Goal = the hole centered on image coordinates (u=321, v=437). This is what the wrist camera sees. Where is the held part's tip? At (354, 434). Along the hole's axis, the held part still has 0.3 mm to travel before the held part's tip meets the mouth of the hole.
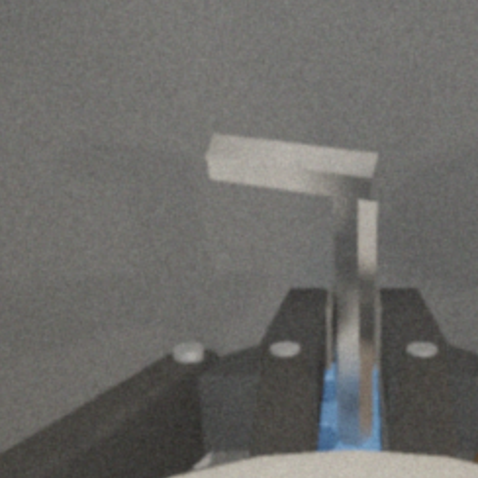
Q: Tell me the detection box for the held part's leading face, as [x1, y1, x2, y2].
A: [340, 422, 369, 446]
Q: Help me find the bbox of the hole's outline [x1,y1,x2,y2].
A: [303, 424, 339, 451]
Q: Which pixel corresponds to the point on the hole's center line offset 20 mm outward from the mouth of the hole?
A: (315, 386)
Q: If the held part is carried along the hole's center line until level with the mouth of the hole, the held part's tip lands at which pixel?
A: (354, 434)
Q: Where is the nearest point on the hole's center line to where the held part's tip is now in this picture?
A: (321, 436)
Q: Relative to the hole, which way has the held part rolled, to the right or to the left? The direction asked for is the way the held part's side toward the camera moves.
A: left
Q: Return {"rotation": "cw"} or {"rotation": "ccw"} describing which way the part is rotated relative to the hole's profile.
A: {"rotation": "cw"}
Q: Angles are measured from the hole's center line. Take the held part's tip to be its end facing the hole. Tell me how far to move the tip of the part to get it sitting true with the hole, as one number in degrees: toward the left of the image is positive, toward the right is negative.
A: -2°
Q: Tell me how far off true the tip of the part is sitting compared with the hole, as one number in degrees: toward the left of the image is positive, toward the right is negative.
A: 2°
